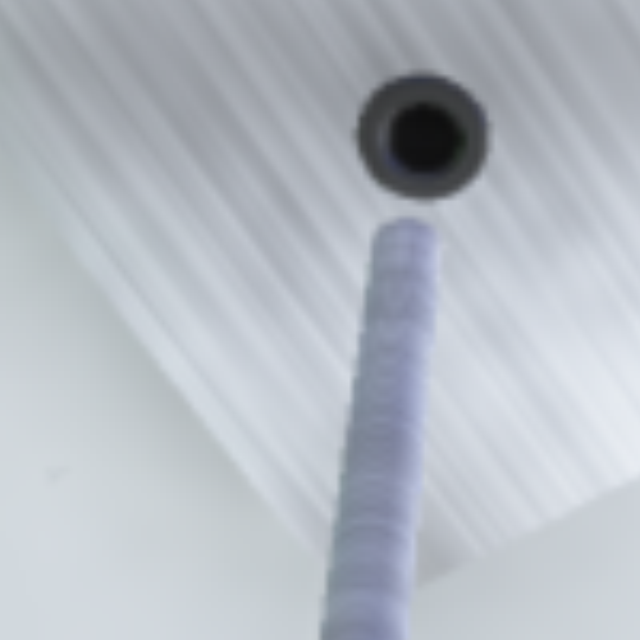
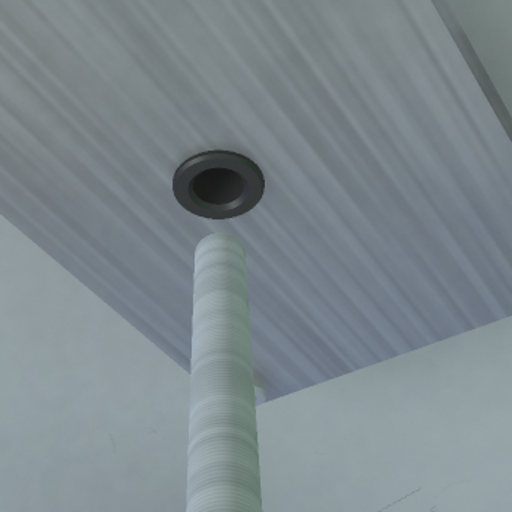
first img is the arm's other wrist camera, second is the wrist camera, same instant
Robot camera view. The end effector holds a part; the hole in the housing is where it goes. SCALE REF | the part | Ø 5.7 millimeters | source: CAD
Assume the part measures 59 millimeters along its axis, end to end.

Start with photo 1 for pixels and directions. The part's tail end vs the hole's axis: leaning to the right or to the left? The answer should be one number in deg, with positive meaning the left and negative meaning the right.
-3.5
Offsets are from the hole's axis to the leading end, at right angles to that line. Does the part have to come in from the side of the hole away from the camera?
Yes
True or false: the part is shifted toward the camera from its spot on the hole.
False
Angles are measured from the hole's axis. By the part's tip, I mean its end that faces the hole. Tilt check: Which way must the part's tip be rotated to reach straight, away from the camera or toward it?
The tip must be rotated 17.3° away from the camera.
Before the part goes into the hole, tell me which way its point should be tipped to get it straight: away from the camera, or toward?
Away
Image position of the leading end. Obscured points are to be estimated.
(408, 241)
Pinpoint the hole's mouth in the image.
(422, 141)
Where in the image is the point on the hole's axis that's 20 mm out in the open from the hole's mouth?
(402, 230)
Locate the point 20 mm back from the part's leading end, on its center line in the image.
(387, 421)
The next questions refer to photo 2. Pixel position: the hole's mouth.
(218, 189)
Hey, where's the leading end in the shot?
(220, 253)
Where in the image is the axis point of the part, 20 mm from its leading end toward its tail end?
(221, 364)
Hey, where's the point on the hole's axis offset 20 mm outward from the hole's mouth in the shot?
(219, 316)
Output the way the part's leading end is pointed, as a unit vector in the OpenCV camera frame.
[-0.01, -0.43, 0.90]
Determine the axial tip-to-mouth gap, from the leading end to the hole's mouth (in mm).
13.8
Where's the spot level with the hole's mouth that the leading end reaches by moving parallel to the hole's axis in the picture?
(219, 169)
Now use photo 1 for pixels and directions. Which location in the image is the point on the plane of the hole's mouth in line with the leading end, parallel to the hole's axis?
(421, 178)
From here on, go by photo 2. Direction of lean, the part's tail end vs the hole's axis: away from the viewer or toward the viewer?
Toward
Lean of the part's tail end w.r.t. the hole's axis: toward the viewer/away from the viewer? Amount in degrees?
17.7° toward
